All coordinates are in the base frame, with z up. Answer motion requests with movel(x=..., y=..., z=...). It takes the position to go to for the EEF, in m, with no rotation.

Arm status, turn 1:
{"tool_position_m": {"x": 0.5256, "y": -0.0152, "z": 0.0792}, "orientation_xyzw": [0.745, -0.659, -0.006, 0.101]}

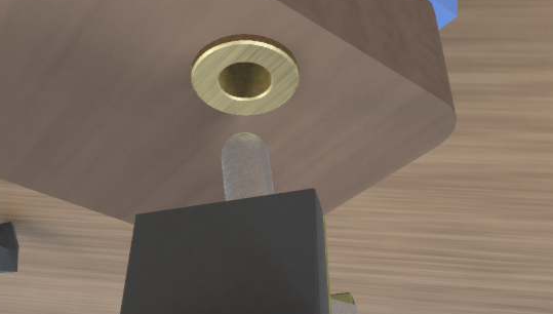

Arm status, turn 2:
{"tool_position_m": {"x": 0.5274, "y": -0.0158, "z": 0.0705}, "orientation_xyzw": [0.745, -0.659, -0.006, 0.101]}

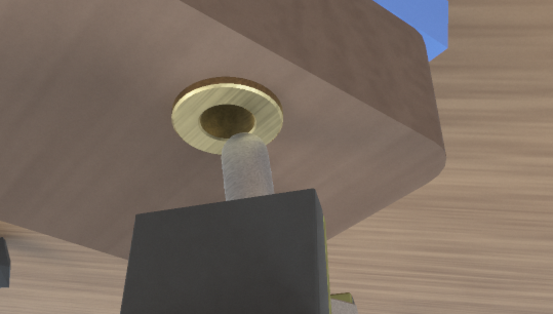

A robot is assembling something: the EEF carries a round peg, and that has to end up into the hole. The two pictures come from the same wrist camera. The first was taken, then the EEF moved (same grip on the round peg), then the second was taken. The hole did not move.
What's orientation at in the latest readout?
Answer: [0.745, -0.659, -0.006, 0.101]
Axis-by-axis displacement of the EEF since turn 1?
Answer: {"x": 0.0018, "y": -0.0006, "z": -0.0087}
